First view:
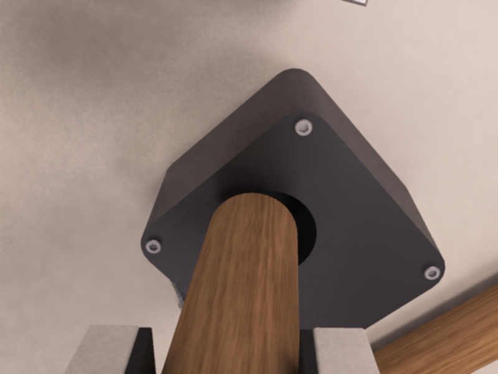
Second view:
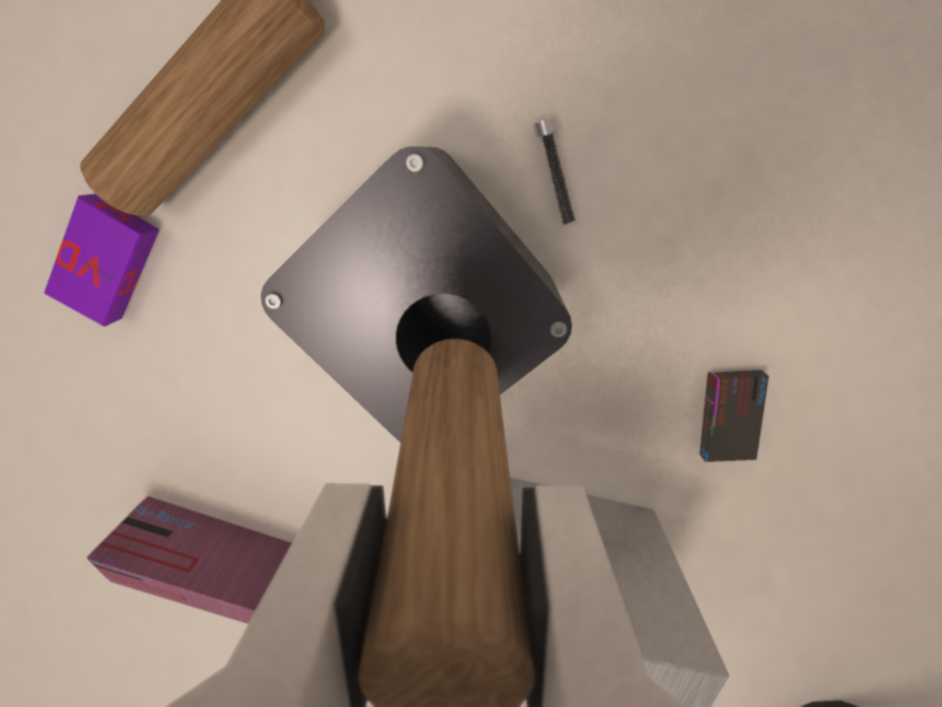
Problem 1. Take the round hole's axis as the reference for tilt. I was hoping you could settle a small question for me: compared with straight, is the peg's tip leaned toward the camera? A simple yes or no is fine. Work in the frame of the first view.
No

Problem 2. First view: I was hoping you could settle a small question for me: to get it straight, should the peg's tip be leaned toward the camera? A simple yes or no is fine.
Yes

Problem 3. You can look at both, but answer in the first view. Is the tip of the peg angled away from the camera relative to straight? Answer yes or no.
yes

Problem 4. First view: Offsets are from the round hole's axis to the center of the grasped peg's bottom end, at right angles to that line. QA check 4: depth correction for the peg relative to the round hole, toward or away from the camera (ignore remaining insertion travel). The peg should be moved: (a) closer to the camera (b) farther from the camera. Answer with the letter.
b

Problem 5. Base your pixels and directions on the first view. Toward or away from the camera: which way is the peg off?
Toward the camera

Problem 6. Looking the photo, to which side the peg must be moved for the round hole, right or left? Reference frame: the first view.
Right

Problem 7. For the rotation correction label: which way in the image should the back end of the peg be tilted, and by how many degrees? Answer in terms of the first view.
Right, 3°

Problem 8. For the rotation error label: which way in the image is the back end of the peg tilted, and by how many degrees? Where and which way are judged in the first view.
Left, 3°

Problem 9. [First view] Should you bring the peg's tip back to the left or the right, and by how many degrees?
The left, 3°
